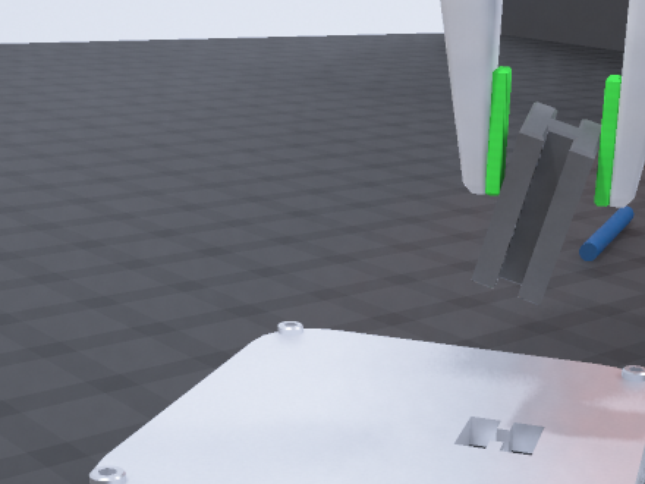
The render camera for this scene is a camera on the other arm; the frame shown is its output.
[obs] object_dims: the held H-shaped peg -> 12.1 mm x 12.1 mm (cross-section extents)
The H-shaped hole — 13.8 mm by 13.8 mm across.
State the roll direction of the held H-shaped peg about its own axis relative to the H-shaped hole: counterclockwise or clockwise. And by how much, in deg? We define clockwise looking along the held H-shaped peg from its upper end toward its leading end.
Counterclockwise, 2 degrees
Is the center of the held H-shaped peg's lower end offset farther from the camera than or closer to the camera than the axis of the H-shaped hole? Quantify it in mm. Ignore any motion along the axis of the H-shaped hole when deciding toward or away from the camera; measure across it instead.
0 mm
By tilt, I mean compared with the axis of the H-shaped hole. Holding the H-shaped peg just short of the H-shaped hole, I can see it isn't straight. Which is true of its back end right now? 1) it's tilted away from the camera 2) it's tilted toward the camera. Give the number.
2
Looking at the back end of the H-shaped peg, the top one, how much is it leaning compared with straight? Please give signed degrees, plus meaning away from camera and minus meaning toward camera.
-17°
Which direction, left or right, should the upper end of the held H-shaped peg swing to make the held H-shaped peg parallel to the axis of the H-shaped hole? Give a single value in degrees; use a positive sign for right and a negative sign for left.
-13
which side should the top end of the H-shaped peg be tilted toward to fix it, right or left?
left
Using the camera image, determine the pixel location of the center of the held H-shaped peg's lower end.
(512, 277)
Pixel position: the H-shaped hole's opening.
(500, 435)
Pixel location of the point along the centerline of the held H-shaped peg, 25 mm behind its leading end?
(557, 147)
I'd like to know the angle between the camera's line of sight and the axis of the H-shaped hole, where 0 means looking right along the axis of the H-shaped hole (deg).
67 degrees
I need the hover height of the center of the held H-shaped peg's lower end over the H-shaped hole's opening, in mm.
29 mm
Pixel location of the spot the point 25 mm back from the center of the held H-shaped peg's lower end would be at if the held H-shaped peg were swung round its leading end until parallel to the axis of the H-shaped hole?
(523, 127)
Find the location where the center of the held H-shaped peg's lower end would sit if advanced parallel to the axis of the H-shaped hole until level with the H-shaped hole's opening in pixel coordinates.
(500, 436)
